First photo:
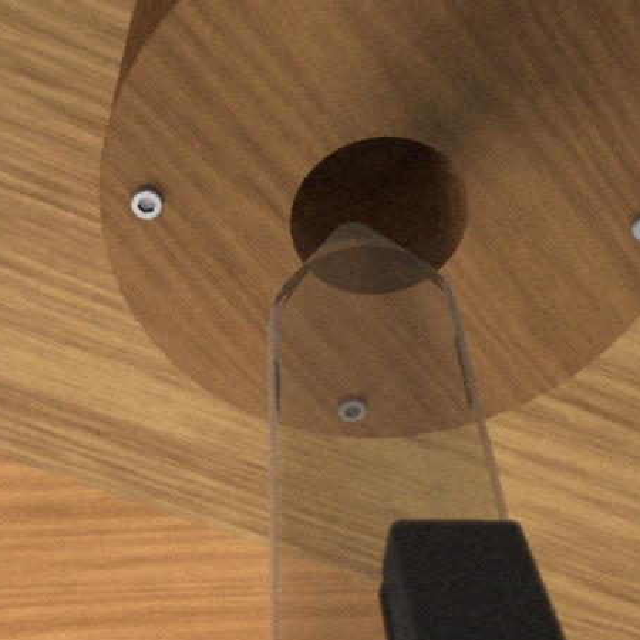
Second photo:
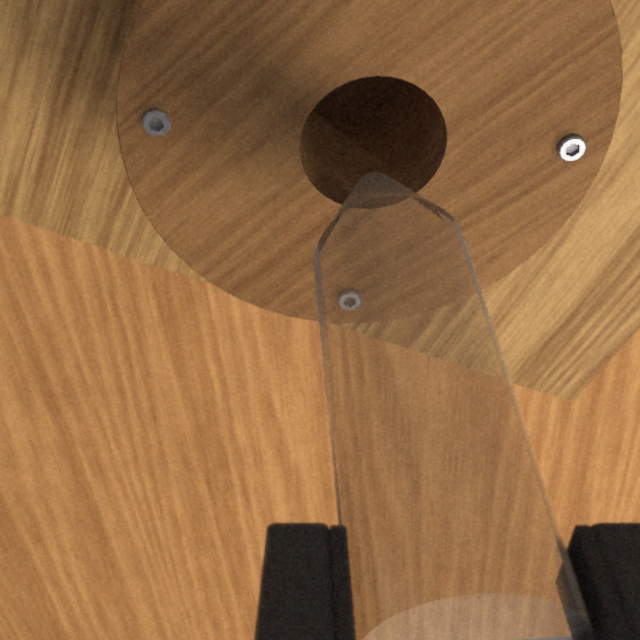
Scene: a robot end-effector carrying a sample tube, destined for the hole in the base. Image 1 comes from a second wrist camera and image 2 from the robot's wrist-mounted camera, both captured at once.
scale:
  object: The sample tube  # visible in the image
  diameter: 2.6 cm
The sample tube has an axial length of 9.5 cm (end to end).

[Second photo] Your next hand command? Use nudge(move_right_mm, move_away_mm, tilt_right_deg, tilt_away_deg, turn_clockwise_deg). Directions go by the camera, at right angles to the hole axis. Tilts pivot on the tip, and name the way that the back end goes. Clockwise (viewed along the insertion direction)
nudge(1.3, -4.7, 0, -1, 0)
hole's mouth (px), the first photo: x=378, y=219
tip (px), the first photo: x=352, y=240
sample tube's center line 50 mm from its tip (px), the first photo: x=377, y=456
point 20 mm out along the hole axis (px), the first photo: x=393, y=287
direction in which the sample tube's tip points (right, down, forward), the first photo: [0.06, -0.64, 0.77]
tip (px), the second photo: x=374, y=186
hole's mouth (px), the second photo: x=372, y=146
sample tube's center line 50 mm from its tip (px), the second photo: x=412, y=369
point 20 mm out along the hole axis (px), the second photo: x=384, y=201
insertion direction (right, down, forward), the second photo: [-0.01, -0.65, 0.76]
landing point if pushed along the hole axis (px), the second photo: x=370, y=168
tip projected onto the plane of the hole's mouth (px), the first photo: x=348, y=218
